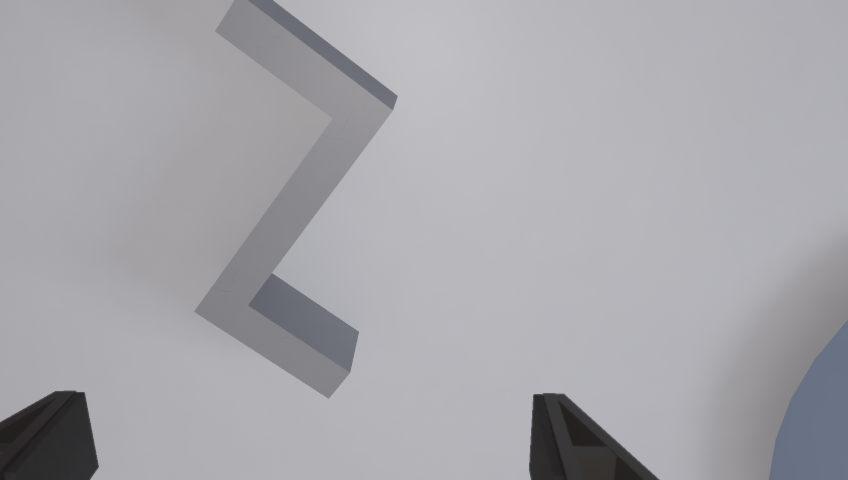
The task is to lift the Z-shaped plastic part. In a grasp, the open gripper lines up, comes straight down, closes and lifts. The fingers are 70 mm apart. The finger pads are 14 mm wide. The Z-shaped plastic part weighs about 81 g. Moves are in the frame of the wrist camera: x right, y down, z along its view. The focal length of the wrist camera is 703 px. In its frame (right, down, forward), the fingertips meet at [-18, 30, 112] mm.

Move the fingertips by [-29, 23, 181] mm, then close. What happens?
A finger catches its edge, and pushes it aside.
